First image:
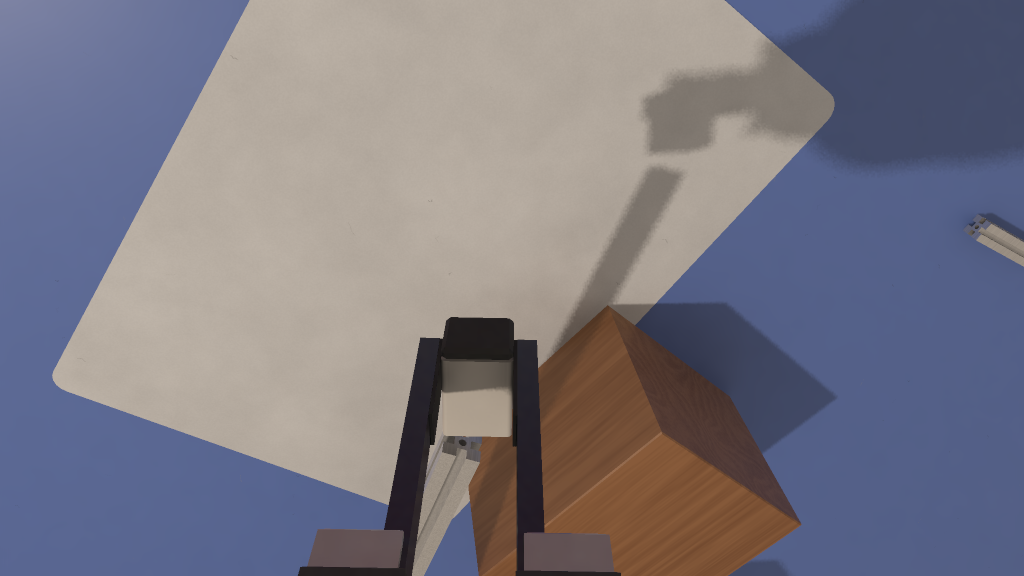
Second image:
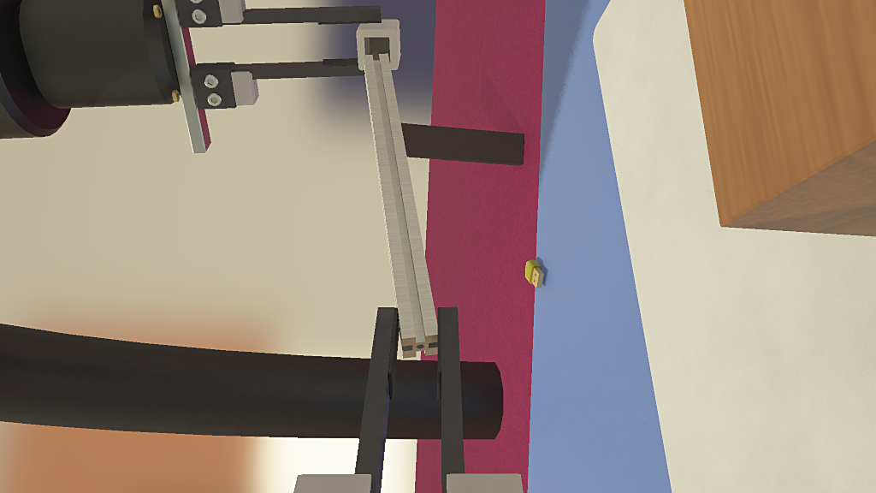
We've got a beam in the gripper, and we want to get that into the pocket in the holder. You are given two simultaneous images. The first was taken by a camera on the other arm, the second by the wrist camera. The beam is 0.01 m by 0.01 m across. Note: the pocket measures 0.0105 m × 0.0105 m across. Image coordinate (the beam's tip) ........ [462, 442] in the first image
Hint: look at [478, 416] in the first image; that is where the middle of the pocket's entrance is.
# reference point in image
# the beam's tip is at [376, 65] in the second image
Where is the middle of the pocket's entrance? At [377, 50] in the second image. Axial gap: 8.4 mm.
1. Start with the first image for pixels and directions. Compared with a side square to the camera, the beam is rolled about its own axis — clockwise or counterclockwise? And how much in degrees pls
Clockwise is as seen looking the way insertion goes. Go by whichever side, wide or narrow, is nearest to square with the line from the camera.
clockwise, 13°
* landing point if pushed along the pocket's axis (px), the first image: [462, 415]
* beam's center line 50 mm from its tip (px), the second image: [388, 144]
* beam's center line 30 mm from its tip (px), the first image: [429, 513]
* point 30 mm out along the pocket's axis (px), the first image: [478, 508]

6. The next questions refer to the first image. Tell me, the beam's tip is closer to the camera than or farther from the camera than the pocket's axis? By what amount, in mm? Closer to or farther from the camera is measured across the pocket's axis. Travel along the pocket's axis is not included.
0 mm
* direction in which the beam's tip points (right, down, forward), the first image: [0.34, -0.77, -0.54]
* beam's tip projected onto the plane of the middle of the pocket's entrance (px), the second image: [378, 59]
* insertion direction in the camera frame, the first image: [0.02, -0.90, -0.43]

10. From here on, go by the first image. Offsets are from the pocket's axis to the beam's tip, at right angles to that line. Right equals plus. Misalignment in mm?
-4 mm

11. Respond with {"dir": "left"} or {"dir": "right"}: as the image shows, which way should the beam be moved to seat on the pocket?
{"dir": "right"}
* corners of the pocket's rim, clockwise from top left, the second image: [364, 37], [389, 37], [390, 62], [365, 62]
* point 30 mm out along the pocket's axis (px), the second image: [370, 69]

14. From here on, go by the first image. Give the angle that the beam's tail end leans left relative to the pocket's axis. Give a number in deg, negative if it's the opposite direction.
18

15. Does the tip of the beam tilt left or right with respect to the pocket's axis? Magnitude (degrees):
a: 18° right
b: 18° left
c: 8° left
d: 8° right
a

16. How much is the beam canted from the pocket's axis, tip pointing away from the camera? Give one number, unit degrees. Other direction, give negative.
-10
